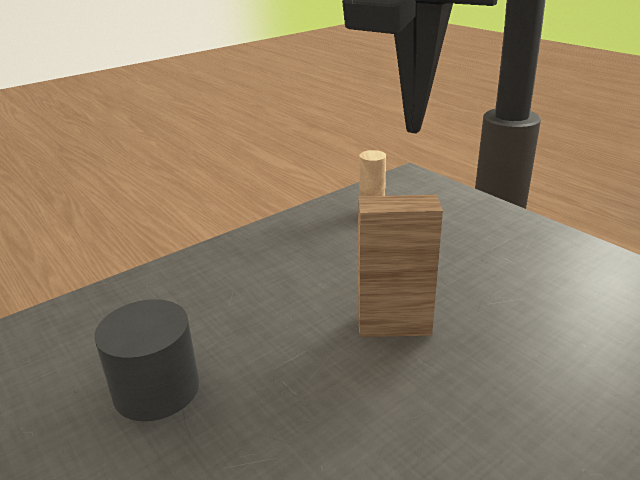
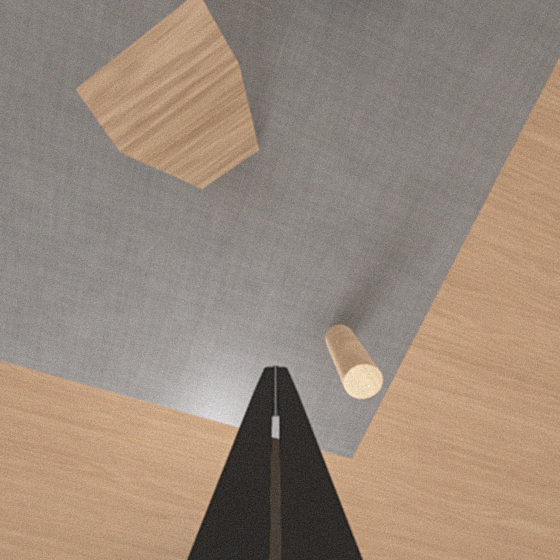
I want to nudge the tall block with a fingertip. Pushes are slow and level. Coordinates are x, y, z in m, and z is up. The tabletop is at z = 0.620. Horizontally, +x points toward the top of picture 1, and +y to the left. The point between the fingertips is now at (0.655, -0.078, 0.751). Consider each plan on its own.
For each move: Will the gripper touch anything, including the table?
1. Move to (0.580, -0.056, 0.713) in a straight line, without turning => No.
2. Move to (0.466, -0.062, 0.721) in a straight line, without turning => Yes.
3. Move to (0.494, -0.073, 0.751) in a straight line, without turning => No.
